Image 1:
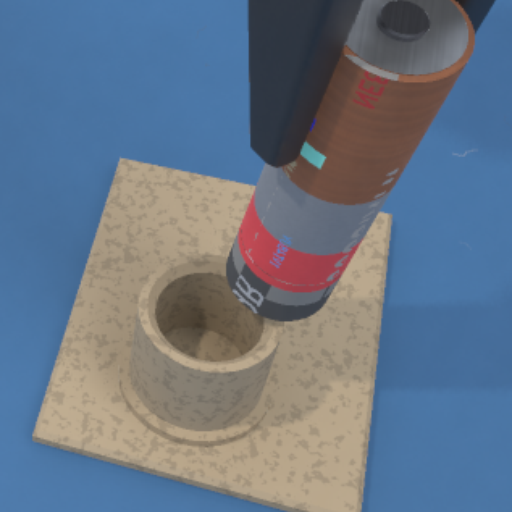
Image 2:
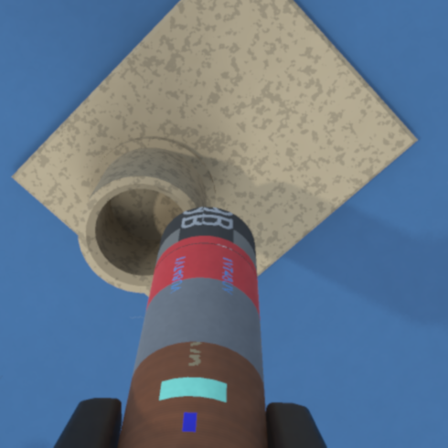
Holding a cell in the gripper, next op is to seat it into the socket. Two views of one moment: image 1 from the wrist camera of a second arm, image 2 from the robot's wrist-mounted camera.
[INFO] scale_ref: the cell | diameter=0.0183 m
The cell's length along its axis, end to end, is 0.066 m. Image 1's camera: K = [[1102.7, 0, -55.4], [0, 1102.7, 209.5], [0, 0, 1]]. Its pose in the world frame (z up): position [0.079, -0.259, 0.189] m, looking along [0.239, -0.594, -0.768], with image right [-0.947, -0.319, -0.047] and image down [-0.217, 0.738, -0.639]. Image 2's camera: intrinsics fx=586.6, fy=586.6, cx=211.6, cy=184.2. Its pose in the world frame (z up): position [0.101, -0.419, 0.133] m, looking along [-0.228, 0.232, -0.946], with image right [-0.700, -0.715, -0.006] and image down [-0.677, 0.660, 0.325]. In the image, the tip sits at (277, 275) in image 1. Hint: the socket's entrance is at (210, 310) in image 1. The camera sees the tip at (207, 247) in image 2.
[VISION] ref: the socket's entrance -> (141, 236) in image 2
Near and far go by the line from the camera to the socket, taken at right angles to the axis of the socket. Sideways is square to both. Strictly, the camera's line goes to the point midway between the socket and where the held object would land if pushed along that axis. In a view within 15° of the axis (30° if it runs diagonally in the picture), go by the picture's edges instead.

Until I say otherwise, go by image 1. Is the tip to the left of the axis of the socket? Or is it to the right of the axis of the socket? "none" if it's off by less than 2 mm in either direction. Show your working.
Tip at (277, 275), socket at (210, 310)
Gap along the axis ≈ 2.9 mm
Pushed straight in, it lands at (274, 285)
Its miss has a component of 55.2 px to the right
Scale that way ≈ 5.88 px/mm
Offset = 55.2 / 5.88 = 9.4 mm
Answer: right
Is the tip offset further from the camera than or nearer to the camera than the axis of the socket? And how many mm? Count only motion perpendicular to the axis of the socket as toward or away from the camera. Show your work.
Image 1: tip at (277, 275), socket at (210, 310)
Image 2: tip at (207, 247), socket at (141, 236)
Let g be the gap along the axis, d the offset away from image 1's camera, and s the offset to the right in image 1
s ≈ 9.4 mm
In image 1 it looks 8.8 mm out along the axis: 0.58 g + 0.81 d - 0.03 s = 8.8
In image 2 it looks -1.4 mm out along the axis: 0.42 g - 0.77 d + 0.48 s = -1.4
Solving: g = 2.8 mm, d = 9.2 mm
Answer: further, 9.2 mm
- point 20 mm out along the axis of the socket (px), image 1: (227, 240)
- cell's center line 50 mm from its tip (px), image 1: (364, 98)
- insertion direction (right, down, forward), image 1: [0.05, 0.64, 0.77]
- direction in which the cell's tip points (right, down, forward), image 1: [0.01, 0.54, 0.84]
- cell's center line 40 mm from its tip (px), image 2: (196, 410)
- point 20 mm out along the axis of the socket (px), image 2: (127, 286)
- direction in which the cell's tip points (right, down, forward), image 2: [0.03, -0.44, 0.90]
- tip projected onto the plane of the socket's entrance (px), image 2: (208, 241)
